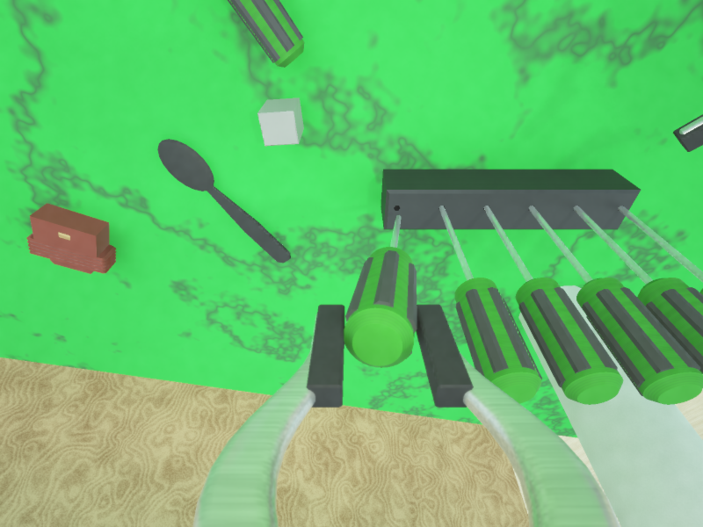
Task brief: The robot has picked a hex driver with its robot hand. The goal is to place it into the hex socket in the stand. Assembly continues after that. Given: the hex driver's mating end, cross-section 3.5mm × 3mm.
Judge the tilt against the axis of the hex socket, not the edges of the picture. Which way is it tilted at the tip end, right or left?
right
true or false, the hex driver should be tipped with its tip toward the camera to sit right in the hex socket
true
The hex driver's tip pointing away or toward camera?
away
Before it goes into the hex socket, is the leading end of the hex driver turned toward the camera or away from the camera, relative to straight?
away
